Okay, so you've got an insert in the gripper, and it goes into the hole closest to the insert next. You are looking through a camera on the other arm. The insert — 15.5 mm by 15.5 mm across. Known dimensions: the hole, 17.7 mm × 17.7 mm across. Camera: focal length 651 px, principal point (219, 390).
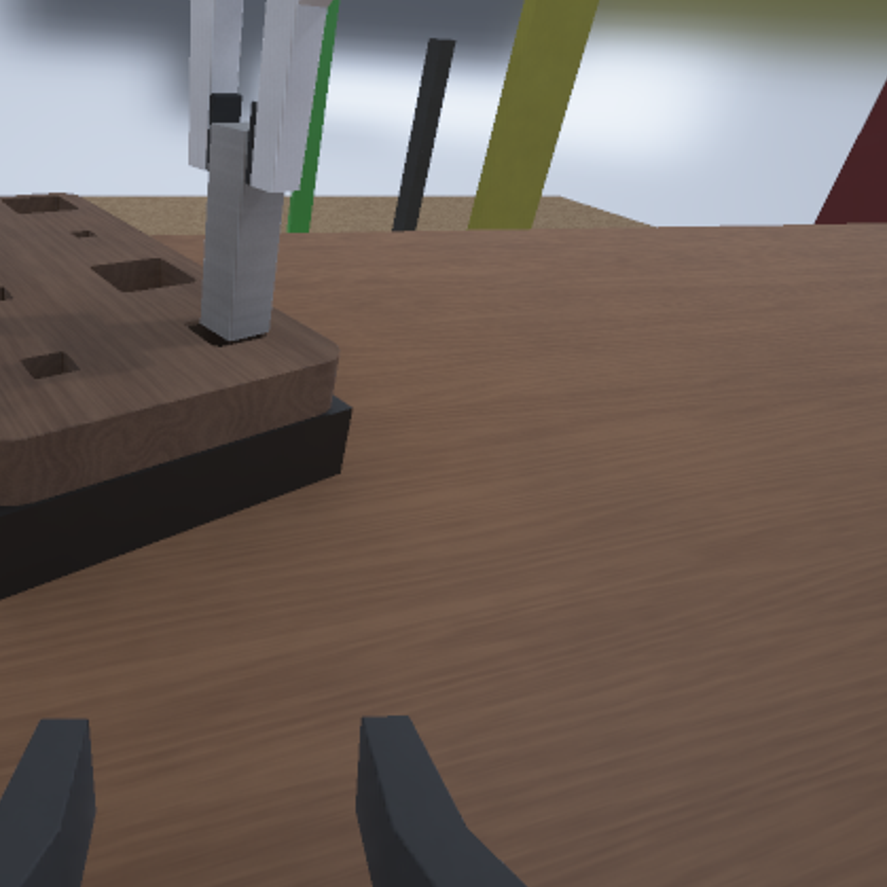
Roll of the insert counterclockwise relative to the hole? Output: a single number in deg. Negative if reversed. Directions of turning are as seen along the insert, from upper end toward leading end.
+3.1
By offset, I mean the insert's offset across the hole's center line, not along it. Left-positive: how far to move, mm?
2.7 mm
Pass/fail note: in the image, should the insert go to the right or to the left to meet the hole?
To the left
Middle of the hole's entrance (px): (225, 329)
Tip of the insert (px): (234, 327)
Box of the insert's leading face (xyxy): [199, 313, 270, 341]
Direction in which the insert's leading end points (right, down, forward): [-0.06, 0.87, 0.48]
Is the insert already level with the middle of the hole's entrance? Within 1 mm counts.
Yes
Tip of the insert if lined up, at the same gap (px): (225, 329)
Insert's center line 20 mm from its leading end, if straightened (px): (239, 263)
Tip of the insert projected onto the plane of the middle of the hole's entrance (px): (234, 327)
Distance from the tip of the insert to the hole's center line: 3.5 mm
